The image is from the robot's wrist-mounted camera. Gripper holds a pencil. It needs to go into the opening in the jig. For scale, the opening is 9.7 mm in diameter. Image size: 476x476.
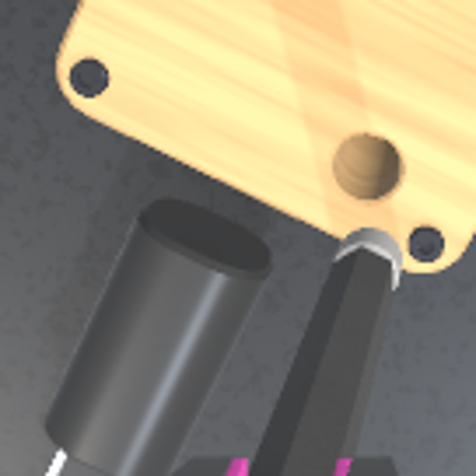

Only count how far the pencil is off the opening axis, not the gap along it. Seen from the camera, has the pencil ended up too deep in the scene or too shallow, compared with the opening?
Too deep
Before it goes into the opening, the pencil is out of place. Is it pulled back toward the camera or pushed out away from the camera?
Pushed out
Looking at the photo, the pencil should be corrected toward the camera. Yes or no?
Yes
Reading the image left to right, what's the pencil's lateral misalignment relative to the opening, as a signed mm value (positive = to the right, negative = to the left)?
+3.5 mm
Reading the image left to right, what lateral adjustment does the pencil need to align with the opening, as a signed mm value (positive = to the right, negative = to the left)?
-3.5 mm
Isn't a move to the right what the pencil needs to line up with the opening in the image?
No
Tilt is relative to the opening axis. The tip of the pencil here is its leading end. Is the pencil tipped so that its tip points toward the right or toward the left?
Its tip points toward the right.
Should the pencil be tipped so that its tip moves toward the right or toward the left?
Its tip should move toward the left.
